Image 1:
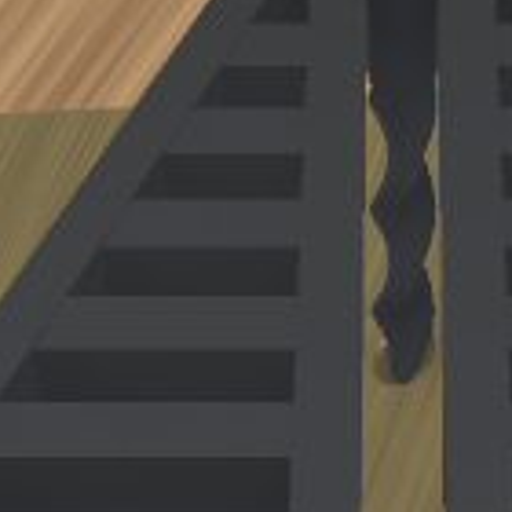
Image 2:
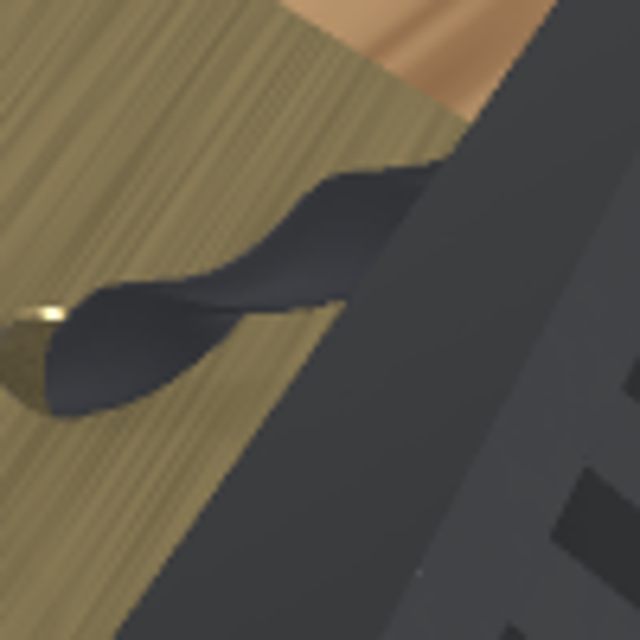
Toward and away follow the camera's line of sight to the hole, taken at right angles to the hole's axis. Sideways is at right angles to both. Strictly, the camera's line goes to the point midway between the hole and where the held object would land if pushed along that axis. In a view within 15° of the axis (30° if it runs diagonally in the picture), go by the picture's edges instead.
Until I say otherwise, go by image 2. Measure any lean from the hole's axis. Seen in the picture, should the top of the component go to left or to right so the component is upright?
left

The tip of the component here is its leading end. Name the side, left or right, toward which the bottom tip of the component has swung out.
left

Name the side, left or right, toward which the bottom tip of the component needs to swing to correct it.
right

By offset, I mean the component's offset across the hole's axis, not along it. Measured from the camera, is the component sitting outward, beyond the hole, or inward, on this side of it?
Inward
